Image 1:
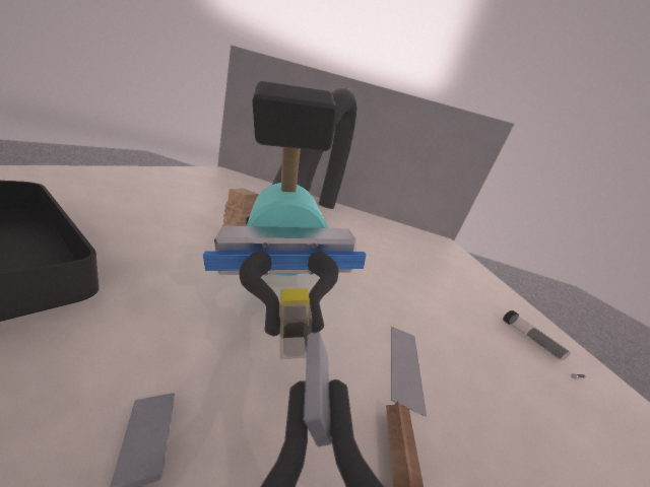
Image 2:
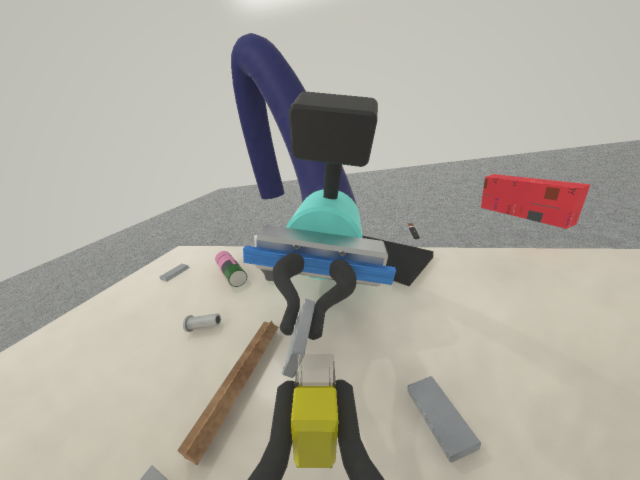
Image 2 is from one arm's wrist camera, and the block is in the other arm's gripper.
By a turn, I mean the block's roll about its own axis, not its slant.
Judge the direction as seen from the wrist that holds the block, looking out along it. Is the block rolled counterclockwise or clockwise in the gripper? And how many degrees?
13.5° counterclockwise

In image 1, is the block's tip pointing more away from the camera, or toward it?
away

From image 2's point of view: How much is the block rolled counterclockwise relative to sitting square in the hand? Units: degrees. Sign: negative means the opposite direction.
-13.5

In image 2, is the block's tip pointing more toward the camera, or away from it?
toward
